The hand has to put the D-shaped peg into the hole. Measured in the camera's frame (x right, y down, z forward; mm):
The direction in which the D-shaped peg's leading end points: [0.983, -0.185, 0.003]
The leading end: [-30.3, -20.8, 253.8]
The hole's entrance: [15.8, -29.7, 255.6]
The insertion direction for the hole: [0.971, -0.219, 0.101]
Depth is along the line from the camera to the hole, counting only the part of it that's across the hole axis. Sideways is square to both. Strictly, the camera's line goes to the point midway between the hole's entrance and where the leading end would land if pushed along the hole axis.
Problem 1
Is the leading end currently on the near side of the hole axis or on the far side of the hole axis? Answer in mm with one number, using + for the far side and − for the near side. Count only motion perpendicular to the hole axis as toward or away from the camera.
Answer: 3.1

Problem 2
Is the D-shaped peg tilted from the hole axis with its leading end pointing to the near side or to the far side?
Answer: near side

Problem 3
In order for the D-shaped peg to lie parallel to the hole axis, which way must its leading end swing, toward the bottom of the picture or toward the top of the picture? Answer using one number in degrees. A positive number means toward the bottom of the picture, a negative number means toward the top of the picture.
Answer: -1

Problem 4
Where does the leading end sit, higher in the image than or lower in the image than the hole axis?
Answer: higher
